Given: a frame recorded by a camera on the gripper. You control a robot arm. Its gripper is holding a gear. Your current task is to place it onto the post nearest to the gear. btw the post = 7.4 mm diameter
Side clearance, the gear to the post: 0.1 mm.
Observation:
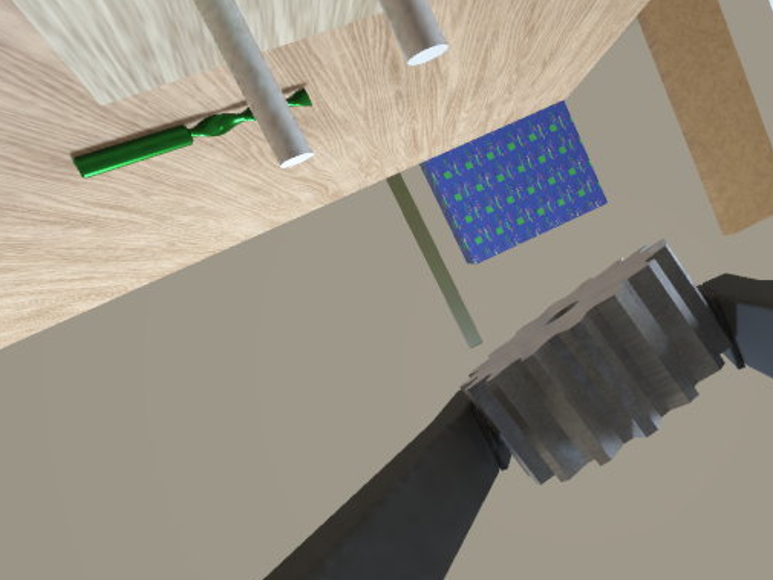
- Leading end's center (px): (561, 313)
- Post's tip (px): (428, 54)
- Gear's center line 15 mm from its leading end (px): (608, 378)
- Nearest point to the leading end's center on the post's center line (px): (549, 317)
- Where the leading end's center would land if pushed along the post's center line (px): (439, 47)
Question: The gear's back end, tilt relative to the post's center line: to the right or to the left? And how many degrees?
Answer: Right, 11 degrees
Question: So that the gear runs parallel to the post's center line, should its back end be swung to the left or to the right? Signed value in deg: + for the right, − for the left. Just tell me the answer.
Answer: -11
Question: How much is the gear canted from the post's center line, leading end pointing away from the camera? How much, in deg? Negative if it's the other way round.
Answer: 1
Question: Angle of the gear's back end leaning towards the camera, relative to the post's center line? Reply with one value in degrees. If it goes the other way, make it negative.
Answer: 1
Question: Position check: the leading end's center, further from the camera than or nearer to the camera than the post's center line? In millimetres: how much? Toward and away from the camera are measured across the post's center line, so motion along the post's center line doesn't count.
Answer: Nearer, 1.3 mm
